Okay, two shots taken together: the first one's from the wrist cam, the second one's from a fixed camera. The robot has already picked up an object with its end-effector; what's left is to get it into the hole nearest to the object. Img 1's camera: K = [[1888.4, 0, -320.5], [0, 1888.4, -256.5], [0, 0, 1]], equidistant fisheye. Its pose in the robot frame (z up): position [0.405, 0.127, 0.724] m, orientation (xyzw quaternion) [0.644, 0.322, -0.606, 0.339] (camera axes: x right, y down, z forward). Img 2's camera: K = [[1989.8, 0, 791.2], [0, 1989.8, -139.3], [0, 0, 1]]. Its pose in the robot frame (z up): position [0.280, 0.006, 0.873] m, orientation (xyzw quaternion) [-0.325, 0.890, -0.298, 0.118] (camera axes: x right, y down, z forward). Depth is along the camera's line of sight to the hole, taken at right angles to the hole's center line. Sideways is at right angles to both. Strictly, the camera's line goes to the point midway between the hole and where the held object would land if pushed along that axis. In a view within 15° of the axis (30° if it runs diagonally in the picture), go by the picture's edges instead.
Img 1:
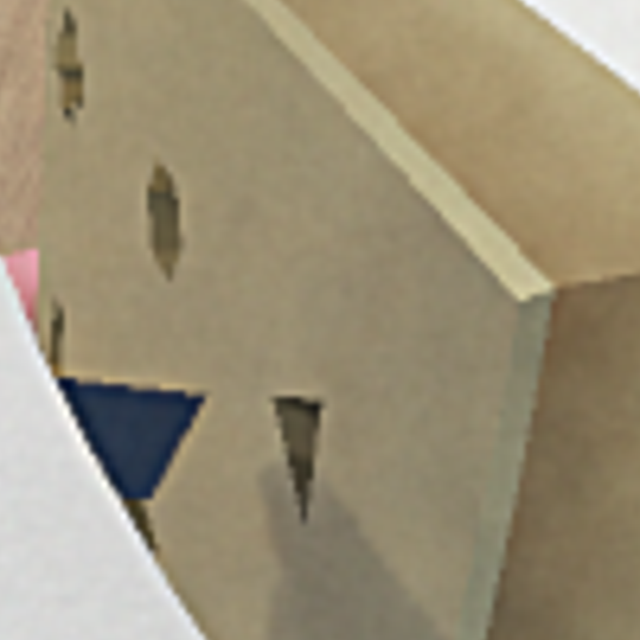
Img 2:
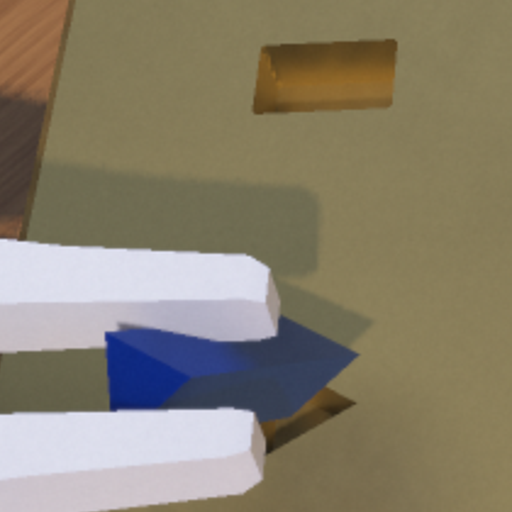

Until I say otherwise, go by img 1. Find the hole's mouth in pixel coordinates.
(299, 441)
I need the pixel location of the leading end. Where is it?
(158, 429)
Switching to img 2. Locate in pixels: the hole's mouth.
(288, 406)
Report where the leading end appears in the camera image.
(310, 362)
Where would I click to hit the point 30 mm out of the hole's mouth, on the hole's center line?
(219, 282)
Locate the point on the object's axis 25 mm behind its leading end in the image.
(151, 383)
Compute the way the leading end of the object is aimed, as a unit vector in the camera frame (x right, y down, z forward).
[0.35, 0.15, 0.92]
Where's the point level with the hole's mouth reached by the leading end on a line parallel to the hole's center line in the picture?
(331, 403)
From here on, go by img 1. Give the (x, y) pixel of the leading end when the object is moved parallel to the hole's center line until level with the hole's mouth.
(281, 413)
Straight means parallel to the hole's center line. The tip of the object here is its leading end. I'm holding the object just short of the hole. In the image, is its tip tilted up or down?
Down
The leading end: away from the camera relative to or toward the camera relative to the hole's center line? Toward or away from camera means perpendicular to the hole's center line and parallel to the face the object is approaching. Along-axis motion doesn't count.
away
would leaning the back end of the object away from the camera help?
yes
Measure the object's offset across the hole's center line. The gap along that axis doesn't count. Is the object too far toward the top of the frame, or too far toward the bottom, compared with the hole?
Too far toward the top
